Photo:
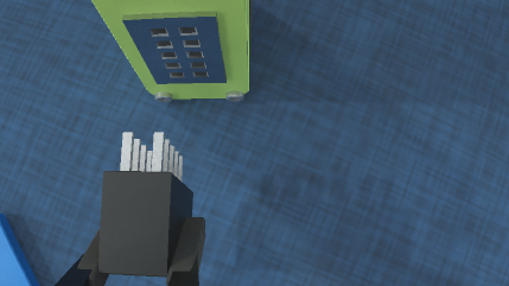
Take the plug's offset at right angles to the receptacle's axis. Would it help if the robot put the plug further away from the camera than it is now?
Yes
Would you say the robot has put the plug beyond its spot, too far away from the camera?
No
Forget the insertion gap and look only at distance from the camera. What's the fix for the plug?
Move it away from the camera.
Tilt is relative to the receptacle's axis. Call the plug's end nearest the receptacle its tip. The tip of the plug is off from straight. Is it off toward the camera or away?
toward
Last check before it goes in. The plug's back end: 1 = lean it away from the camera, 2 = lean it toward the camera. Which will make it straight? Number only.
2
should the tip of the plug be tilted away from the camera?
yes
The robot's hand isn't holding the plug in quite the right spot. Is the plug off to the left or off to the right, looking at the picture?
It's off to the left.
